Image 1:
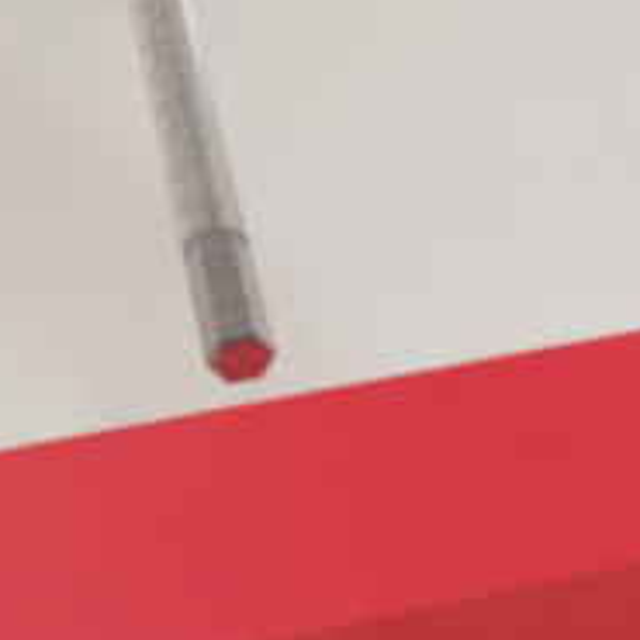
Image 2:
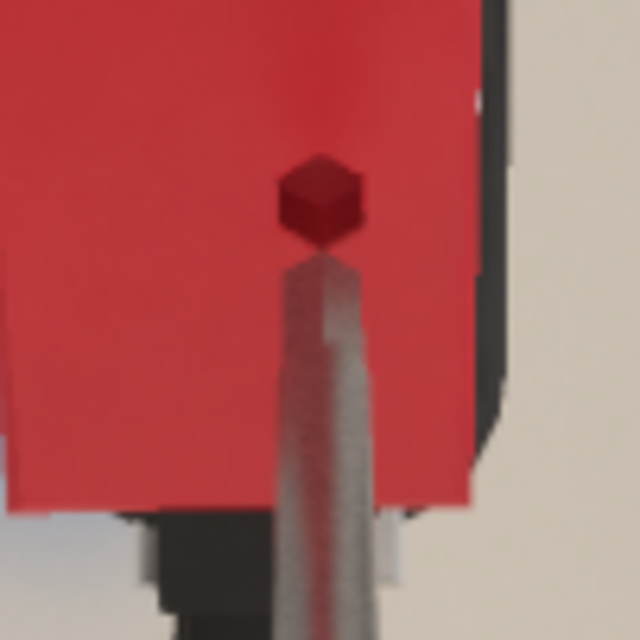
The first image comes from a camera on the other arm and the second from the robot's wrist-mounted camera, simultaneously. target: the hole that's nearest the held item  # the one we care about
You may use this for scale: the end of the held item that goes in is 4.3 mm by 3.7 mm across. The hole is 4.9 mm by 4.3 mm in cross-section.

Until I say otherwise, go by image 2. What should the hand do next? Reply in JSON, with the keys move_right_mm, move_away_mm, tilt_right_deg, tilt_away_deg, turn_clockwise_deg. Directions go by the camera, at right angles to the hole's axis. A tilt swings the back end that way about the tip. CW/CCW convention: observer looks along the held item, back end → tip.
{"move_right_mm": 0.0, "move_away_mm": 0.0, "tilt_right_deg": 0, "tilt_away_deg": 0, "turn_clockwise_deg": 0}
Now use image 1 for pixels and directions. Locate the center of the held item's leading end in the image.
(242,362)
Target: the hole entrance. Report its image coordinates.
(271,490)
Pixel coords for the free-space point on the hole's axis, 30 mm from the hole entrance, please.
(194,157)
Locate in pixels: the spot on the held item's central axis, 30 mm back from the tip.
(173,67)
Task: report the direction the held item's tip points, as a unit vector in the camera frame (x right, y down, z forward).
[0.26, 0.73, -0.63]
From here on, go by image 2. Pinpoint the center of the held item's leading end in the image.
(322,290)
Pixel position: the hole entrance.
(320,203)
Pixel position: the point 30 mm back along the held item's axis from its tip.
(326,607)
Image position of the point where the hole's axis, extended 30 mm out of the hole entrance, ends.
(324,486)
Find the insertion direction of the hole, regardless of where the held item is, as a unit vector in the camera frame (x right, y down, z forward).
[-0.02, -0.61, 0.79]
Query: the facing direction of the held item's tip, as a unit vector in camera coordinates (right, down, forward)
[-0.02, -0.61, 0.79]
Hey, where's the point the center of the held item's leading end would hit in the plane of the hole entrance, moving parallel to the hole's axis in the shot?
(320,203)
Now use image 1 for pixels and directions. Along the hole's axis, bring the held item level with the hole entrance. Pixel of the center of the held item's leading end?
(271,490)
